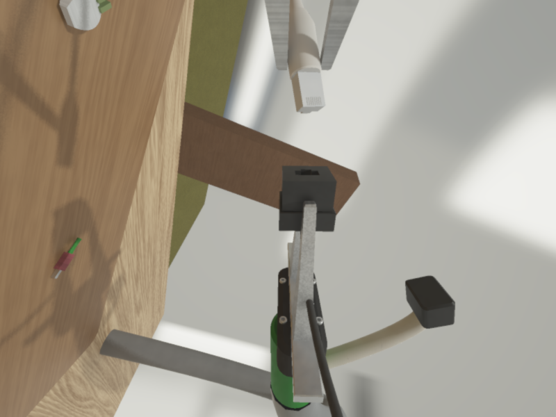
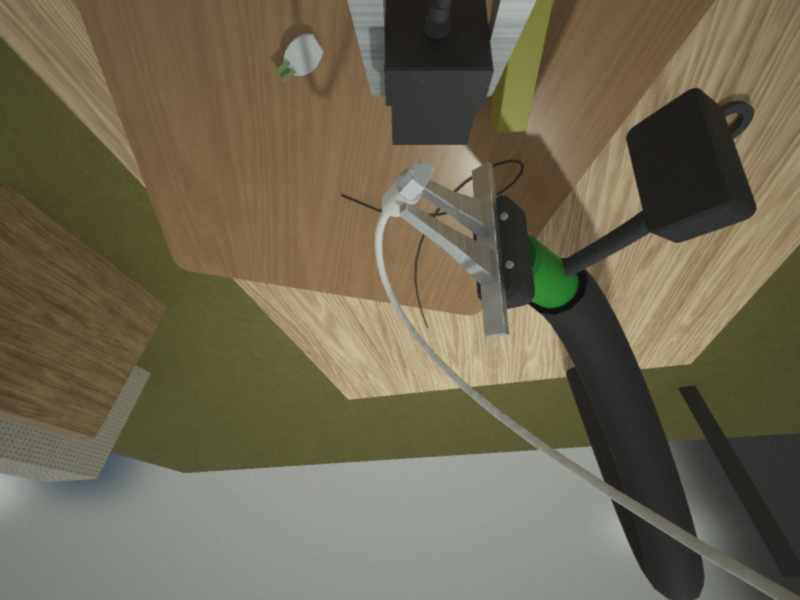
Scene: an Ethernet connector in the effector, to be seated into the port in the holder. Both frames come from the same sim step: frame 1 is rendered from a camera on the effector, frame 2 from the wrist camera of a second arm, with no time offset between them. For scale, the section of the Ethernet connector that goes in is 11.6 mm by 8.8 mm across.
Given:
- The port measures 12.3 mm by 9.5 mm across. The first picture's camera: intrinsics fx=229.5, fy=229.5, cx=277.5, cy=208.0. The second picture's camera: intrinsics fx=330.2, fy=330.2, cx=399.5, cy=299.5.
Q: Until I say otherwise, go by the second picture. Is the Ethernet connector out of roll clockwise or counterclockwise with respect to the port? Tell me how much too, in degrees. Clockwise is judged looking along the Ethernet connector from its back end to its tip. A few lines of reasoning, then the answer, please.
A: Across its tip, its midline runs from [415, 167] to [431, 179]
Matched to the port, that would run from [414, 171] to [432, 175]
So it's rolled about 24° counterclockwise
Answer: counterclockwise, 24°

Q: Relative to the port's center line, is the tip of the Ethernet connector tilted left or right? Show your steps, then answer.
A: Tip at [423, 173]
30 mm back along its center line: [397, 200]
If it were straight, that would be at [419, 212]
The difference has a component of 22.7 px left
At about 1.93 px/mm, that's 22.7 / 1.93 = 11.8 mm
Its back end leans asin(11.8 / 30) = 23° that way, so its tip points right
Answer: right

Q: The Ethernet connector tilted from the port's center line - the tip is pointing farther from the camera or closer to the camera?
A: closer

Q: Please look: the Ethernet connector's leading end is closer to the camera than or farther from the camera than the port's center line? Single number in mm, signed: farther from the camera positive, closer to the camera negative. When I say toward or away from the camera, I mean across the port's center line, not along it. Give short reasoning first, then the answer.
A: The second picture: tip at [423, 173], port at [428, 115]
The first picture: tip at [310, 109], port at [306, 172]
Let g be the gap along the axis, d the offset away from the second picture's camera, and s the offset to the right in the second picture
s ≈ 0.2 mm
In the second picture it looks 22.1 mm out along the axis: 0.73 g - 0.68 d = 22.1
In the first picture it looks -0.1 mm across the axis (right is positive): -0.97 d + 0.22 s = -0.1
Solving: g = 30.4 mm, d = 0.1 mm
Answer: 0.1
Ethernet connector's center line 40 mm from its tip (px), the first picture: [296, 17]
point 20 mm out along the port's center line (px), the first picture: [309, 132]
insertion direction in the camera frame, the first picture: [-0.01, 0.89, 0.45]
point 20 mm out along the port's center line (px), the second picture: [424, 156]
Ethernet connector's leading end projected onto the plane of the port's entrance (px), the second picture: [429, 114]
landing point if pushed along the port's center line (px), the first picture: [306, 172]
